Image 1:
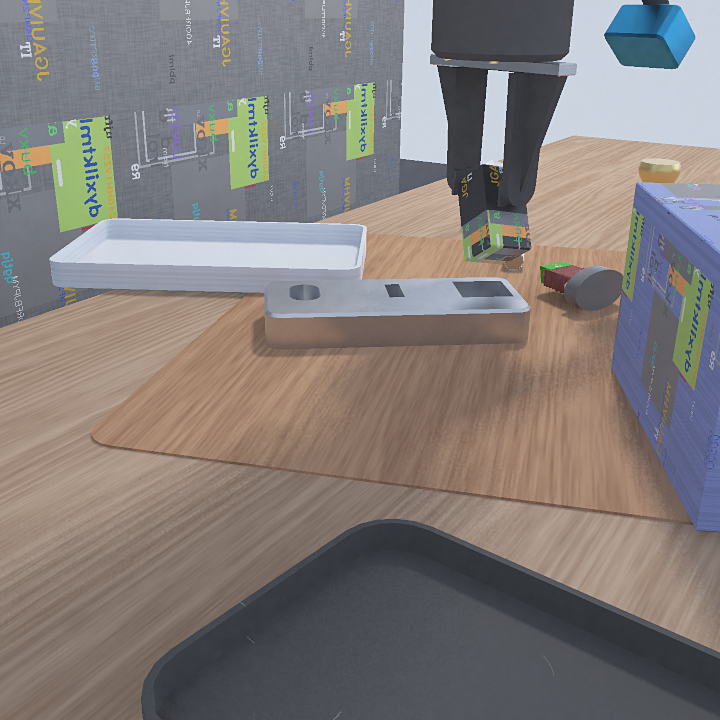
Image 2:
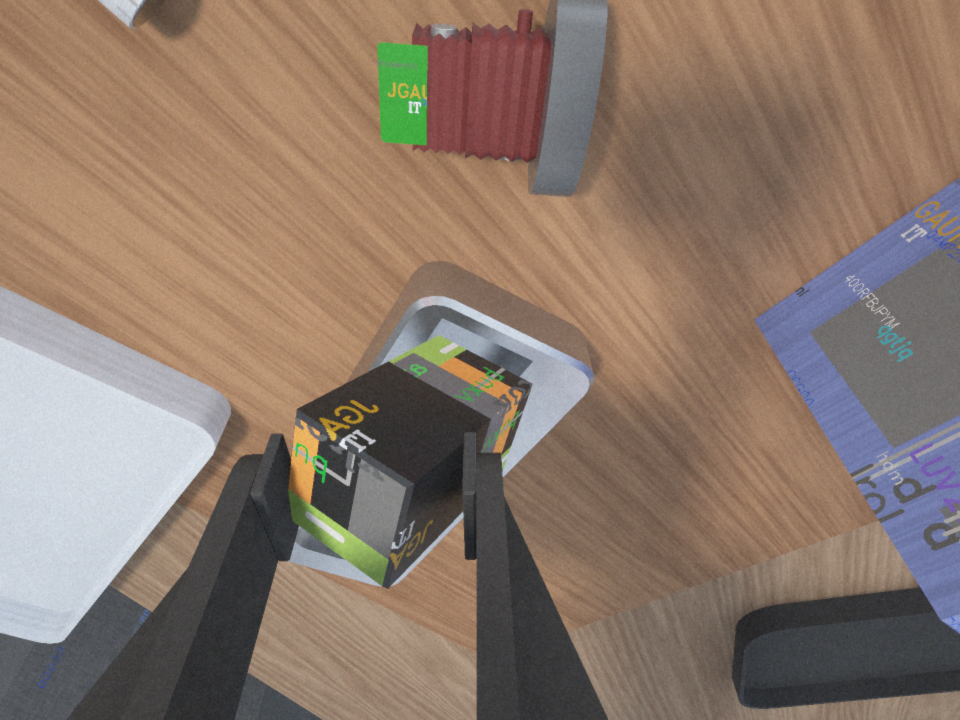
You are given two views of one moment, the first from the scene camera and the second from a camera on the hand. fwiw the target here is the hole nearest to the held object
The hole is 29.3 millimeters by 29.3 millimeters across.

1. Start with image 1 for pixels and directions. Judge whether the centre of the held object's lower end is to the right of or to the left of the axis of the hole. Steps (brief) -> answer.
Leading end at (497, 255), hole at (482, 288)
Gap along the axis ≈ 19.0 mm
Pushed straight in, it lands at (495, 287)
Its miss has a component of 13.1 px right
Scale that way ≈ 1.76 px/mm
Offset = 13.1 / 1.76 = 7.4 mm
Answer: Right
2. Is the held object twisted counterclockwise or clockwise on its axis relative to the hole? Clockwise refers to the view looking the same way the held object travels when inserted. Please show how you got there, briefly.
Across its leading end, its midline runs from (478, 254) to (516, 257)
Matched to the hole, that would run from (475, 256) to (519, 255)
So it's rolled about 20° counterclockwise
Answer: Counterclockwise
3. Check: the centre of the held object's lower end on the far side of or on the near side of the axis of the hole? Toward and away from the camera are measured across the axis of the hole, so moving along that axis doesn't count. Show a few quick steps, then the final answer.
Image 1: leading end at (497, 255), hole at (482, 288)
Image 2: leading end at (473, 402), hole at (462, 374)
Let g be the gap along the axis, d the offset away from image 1's camera, and s the offset to the right in image 1
s ≈ 7.4 mm
In image 1 it looks 19.1 mm out along the axis: 0.95 g + 0.3 d = 19.1
In image 2 it looks 7.0 mm out along the axis: 0.67 g - 0.52 d - 0.54 s = 7.0
Solving: g = 19.0 mm, d = 3.4 mm
Answer: Far side
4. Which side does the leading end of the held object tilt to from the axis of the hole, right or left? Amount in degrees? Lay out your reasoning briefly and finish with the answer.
Leading end at (497, 255)
30 mm back along its center line: (492, 206)
If it were straight, that would be at (501, 203)
The difference has a component of 9.0 px left
At about 1.79 px/mm, that's 9.0 / 1.79 = 5.0 mm
Its rear end leans asin(5.0 / 30) = 10° that way, so its leading end points right
Answer: 10 degrees right
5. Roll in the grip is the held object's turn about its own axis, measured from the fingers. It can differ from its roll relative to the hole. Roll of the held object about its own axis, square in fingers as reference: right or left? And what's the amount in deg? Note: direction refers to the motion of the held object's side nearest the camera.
16 degrees left
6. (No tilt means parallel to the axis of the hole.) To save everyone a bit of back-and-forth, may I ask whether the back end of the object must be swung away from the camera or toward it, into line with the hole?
Toward
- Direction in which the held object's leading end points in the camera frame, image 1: [0.07, 0.98, -0.21]
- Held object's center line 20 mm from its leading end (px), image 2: (428, 436)
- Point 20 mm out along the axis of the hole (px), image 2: (461, 425)
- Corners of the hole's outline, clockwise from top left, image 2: (442, 318), (533, 361), (479, 422), (394, 387)
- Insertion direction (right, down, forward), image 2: [-0.01, -0.65, 0.76]
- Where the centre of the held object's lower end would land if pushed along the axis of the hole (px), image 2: (473, 354)
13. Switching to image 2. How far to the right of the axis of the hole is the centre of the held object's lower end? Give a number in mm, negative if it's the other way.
2.9
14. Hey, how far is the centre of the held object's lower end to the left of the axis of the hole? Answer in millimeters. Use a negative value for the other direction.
-2.9
